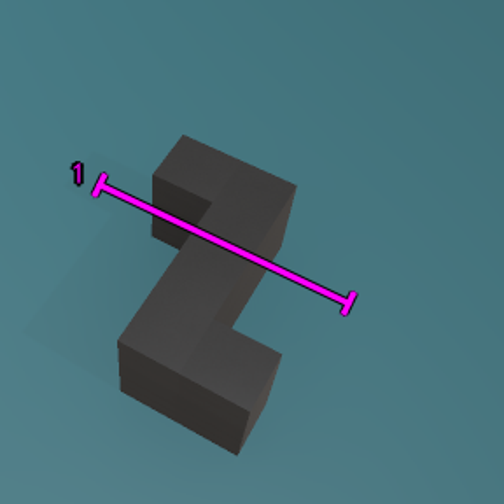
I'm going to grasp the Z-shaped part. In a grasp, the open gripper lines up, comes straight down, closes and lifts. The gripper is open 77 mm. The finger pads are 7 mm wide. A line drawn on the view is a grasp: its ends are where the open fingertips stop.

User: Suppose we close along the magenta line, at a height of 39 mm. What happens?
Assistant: The fingers miss it, and close on air.
